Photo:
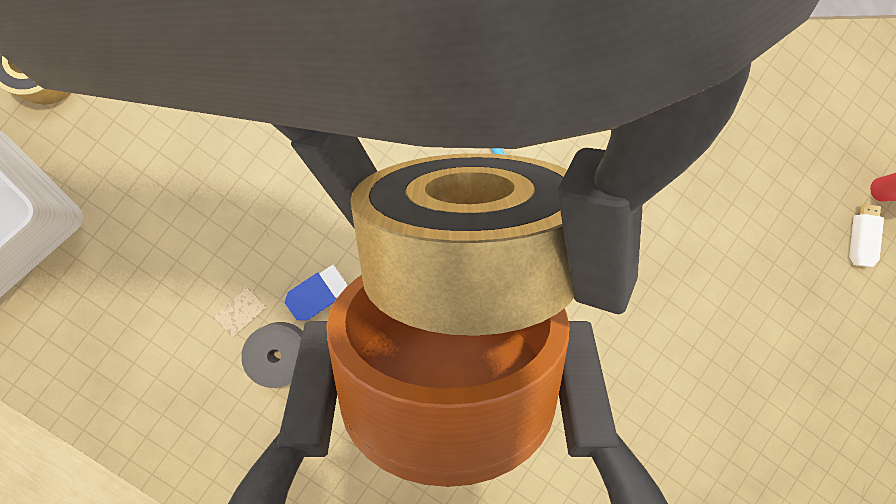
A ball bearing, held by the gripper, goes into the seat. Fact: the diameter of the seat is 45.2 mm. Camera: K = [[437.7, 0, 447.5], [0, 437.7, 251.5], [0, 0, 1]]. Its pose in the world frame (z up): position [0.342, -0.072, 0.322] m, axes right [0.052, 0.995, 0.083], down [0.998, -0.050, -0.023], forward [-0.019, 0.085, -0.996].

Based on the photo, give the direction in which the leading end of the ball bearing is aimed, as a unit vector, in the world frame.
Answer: [0.87, 0.03, -0.50]
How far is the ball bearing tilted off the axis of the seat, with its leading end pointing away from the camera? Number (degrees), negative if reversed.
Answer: -2
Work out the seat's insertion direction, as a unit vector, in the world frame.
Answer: [0.85, 0.00, -0.53]
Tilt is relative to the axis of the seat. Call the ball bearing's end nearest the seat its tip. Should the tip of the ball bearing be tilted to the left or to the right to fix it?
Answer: The tip should be tilted to the left.
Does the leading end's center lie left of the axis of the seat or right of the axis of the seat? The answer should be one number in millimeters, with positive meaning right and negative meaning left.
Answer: 5
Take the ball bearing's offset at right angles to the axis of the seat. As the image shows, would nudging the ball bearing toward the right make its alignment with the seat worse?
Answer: Yes
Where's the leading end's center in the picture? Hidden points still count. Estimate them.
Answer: (470,265)
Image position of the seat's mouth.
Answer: (447,310)
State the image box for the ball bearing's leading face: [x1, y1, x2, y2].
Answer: [362, 220, 580, 335]
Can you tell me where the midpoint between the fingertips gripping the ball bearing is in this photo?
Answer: (476,251)
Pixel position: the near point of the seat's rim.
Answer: (444,388)
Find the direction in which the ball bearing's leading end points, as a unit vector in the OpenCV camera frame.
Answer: [0.04, 0.87, 0.48]
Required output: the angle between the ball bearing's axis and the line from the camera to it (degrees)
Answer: 59°
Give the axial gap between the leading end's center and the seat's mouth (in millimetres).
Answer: 12 mm
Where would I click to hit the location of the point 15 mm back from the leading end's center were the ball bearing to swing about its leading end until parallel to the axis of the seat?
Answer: (472,200)
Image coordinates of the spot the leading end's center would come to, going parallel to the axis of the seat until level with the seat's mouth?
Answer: (469,310)
